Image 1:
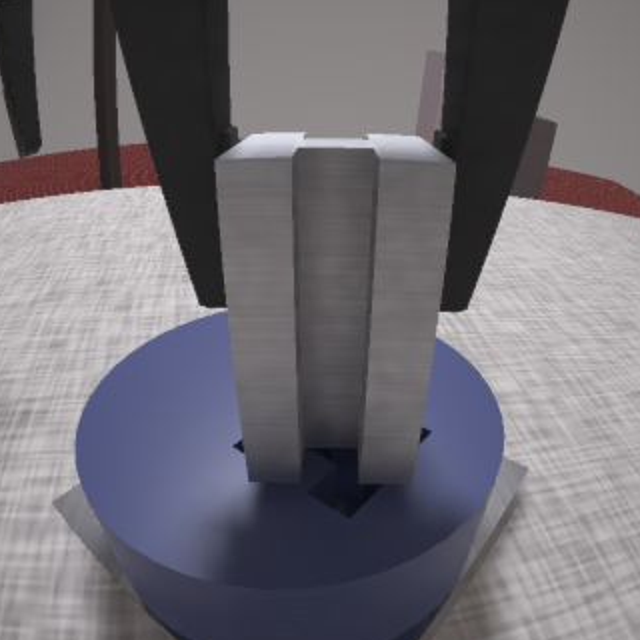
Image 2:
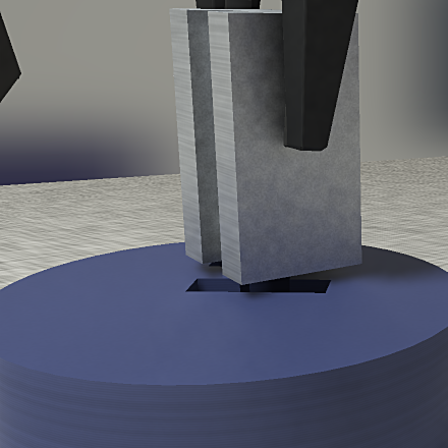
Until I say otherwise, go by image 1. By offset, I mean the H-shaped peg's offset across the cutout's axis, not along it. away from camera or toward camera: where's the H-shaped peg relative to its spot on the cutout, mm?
toward camera, 0.9 mm
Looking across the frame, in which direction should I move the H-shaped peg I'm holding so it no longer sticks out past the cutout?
To the right.
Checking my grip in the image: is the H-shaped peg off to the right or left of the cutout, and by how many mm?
Left, 0.7 mm
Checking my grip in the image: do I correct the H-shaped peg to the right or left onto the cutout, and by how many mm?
Right, 0.7 mm
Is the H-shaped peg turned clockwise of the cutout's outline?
No.
